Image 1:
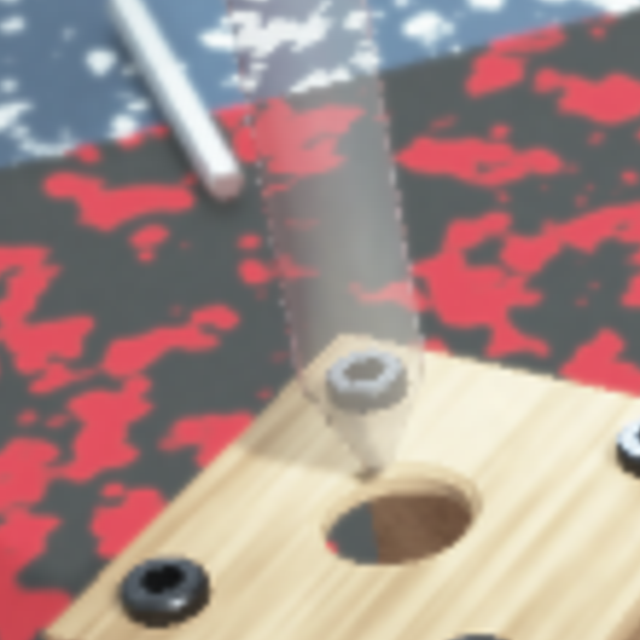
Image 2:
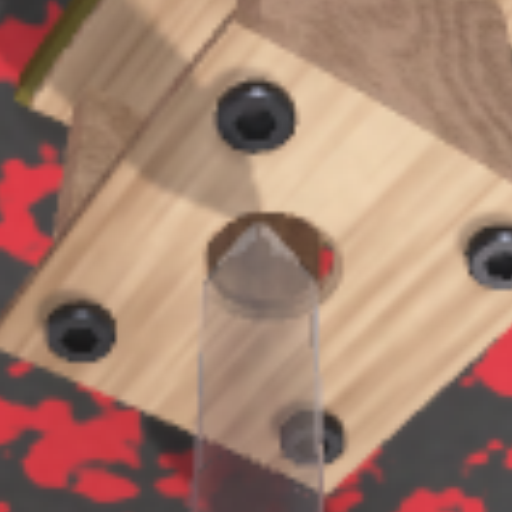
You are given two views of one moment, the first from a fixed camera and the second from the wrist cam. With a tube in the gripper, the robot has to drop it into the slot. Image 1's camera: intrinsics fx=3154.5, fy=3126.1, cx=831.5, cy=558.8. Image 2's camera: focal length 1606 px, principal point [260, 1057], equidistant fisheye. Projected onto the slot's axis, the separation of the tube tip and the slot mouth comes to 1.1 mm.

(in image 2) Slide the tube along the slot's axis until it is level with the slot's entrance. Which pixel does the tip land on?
[259, 225]

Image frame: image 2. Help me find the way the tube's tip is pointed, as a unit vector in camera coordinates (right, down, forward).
[0.00, -0.92, 0.39]

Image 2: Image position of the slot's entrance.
[269, 267]

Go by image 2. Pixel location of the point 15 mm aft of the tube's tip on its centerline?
[259, 366]

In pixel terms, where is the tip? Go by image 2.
[259, 234]

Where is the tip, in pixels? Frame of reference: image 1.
[378, 463]

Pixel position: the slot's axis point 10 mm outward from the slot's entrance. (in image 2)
[269, 352]

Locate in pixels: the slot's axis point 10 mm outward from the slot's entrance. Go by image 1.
[373, 386]

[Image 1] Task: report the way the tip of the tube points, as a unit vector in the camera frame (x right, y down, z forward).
[0.05, 0.79, 0.61]

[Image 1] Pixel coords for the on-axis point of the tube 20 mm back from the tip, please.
[332, 202]

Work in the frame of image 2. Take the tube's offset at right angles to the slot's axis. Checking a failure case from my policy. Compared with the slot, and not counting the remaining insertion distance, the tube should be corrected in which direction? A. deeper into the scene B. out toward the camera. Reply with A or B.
A

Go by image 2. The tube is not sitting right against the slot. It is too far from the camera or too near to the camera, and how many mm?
Too near to the camera, by 4.1 mm.

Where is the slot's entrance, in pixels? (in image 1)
[395, 512]

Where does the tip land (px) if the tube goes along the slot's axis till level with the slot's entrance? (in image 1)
[380, 477]
